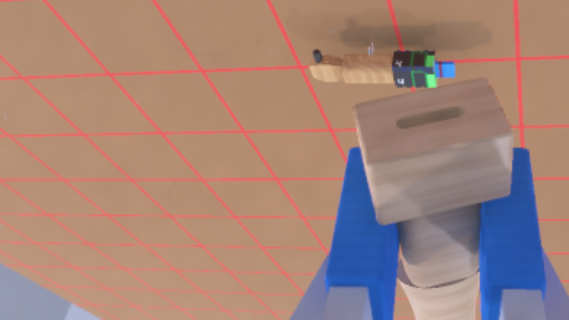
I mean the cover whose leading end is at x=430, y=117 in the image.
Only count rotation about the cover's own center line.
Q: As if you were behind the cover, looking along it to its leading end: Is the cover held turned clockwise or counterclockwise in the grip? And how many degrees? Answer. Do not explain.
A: clockwise, 16°
